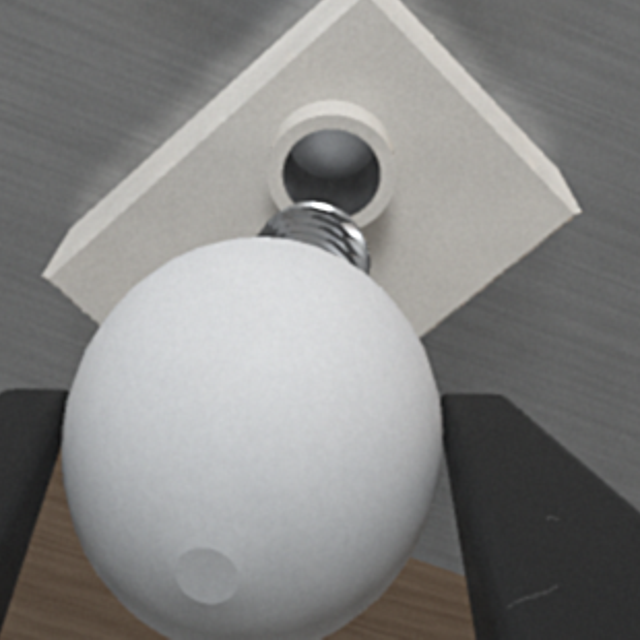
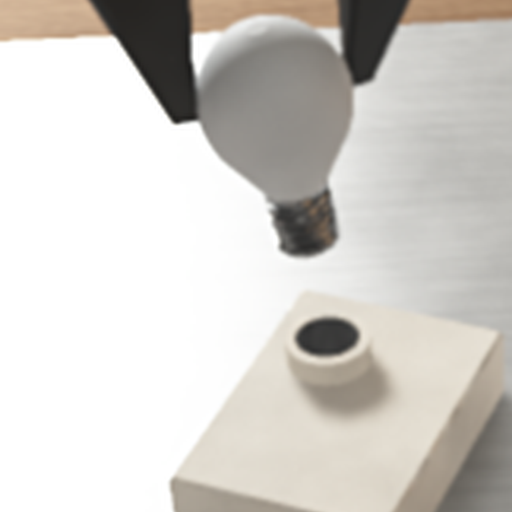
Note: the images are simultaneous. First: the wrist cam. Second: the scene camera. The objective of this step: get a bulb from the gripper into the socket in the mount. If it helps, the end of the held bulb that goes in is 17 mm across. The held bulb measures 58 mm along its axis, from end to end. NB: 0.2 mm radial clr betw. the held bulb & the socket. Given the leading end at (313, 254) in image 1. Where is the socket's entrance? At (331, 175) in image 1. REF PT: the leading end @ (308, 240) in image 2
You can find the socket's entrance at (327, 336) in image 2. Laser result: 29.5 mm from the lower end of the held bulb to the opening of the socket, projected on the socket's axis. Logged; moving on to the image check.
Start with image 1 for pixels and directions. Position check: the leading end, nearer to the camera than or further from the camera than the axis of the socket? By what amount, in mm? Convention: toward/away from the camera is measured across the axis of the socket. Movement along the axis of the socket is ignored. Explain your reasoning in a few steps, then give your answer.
Image 1: leading end at (313, 254), socket at (331, 175)
Image 2: leading end at (308, 240), socket at (327, 336)
Let g be the gap along the axis, d the offset away from image 1's camera, and s the offset to the right in image 1
s ≈ -2.3 mm
In image 1 it looks 11.3 mm out along the axis: 0.42 g + 0.91 d + 0.02 s = 11.3
In image 2 it looks 23.8 mm out along the axis: 0.8 g - 0.57 d + 0.19 s = 23.8
Solving: g = 29.5 mm, d = -1.1 mm
So: nearer, 1.1 mm
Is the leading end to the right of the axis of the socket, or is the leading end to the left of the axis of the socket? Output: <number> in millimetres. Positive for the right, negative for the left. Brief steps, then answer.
Leading end at (313, 254), socket at (331, 175)
Gap along the axis ≈ 29.5 mm
Pushed straight in, it lands at (318, 168)
Its miss has a component of 13.3 px to the left
Scale that way ≈ 5.71 px/mm
Offset = 13.3 / 5.71 = 2.3 mm
So: -2.3
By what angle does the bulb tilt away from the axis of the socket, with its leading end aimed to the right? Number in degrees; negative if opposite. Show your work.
Leading end at (313, 254)
50 mm back along its center line: (229, 507)
If it were straight, that would be at (296, 534)
The difference has a component of 68.0 px to the left
At about 11.1 px/mm, that's 68.0 / 11.1 = 6.1 mm
Its tail end leans asin(6.1 / 50) = 7° that way, so its leading end points to the right
So: 7
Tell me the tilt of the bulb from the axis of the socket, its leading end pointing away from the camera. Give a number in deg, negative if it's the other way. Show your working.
Leading end at (313, 254)
50 mm back along its center line: (229, 507)
If it were straight, that would be at (296, 534)
The difference has a component of 20.7 px nearer to the camera
At about 9.15 px/mm, that's 20.7 / 9.15 = 2.3 mm
Its tail end leans asin(2.3 / 50) = 3° that way, so its leading end points further from the camera
So: 3
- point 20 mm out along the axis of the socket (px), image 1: (330, 229)
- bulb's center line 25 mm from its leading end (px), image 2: (287, 153)
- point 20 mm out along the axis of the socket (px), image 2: (321, 272)
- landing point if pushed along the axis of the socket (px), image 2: (317, 336)
